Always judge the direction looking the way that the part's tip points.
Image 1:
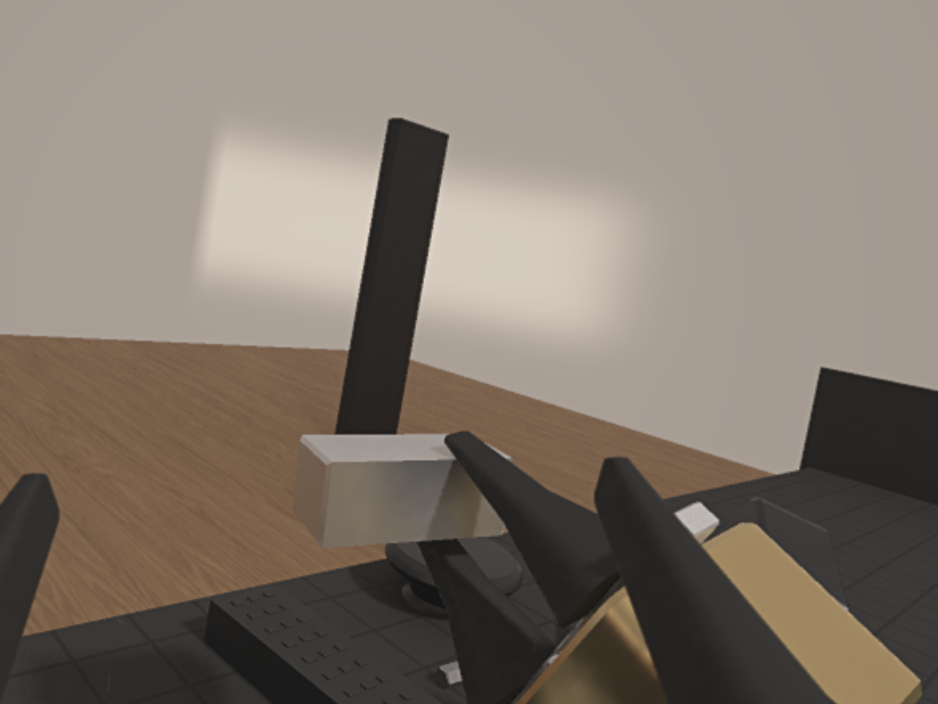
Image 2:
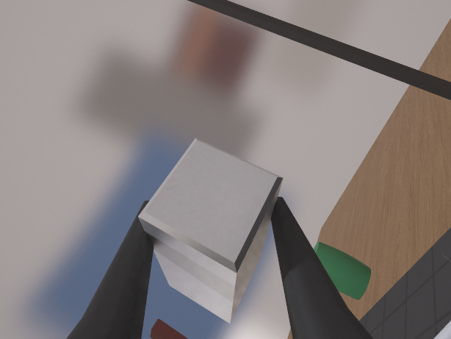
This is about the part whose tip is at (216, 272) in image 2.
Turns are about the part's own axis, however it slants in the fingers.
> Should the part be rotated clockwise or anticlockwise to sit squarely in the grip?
anticlockwise

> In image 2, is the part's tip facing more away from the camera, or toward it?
away
